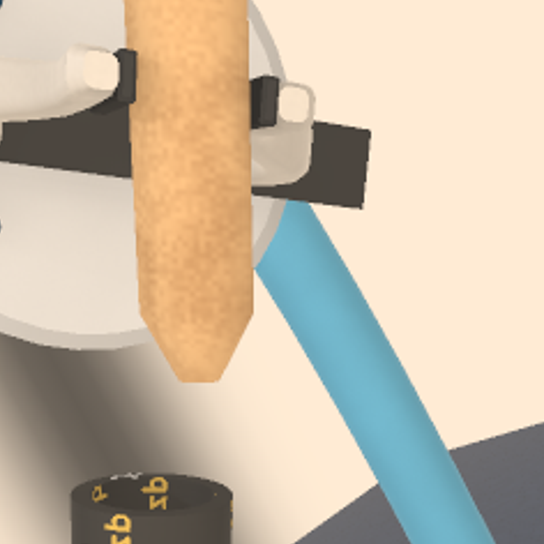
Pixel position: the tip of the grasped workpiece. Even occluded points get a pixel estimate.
[199, 380]
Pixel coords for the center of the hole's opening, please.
[153, 493]
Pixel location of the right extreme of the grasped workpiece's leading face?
[219, 379]
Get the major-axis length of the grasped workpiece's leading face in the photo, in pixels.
41
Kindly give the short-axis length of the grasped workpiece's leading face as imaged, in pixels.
6
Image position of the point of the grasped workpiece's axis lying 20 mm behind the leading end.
[192, 190]
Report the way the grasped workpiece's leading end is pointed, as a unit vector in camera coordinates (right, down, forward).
[-0.02, 0.96, 0.26]
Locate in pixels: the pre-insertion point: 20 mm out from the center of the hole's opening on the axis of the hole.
[154, 311]
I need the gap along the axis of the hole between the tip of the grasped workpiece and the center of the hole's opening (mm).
12.6
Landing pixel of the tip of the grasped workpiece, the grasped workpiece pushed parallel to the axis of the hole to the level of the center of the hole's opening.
[197, 490]
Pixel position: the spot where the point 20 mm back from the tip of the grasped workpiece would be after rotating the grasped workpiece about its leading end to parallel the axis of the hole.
[202, 190]
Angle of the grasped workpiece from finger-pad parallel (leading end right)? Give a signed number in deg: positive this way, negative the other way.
5
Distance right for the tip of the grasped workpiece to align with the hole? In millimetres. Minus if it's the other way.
-4.8
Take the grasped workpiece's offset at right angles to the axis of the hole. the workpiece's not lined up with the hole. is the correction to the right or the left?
to the left
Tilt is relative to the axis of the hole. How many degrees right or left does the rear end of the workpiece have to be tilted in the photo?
3° right.
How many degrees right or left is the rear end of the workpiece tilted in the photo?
3° left.
